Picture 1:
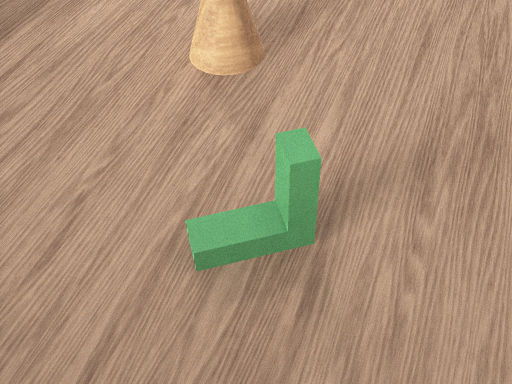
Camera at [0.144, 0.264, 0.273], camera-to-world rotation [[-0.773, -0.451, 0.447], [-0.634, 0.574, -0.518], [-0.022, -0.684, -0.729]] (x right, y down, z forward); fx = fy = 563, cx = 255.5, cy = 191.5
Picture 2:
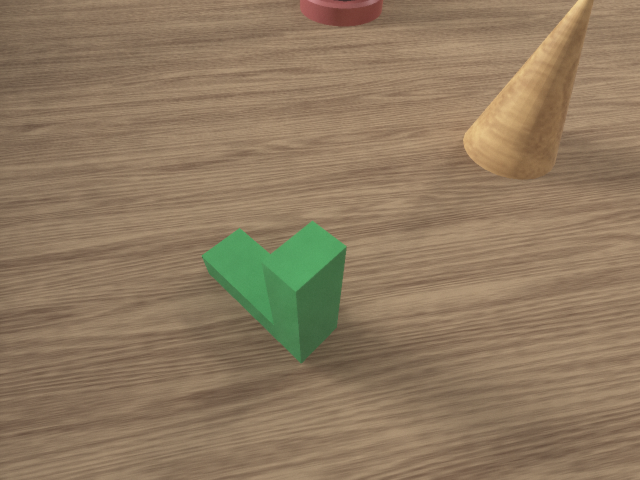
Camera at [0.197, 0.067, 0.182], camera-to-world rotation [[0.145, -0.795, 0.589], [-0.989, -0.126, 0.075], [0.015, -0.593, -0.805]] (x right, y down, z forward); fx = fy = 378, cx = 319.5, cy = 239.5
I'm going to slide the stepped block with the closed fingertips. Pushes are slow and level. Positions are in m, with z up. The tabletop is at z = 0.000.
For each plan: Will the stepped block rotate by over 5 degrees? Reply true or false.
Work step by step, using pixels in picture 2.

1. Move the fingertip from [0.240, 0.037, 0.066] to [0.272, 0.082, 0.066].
Center of mass: [281, 291]
Path: [430, 365] to [303, 261]
The line of the push goes through the center of mass.
That leaves almost no lever to turn it.
Answer: false
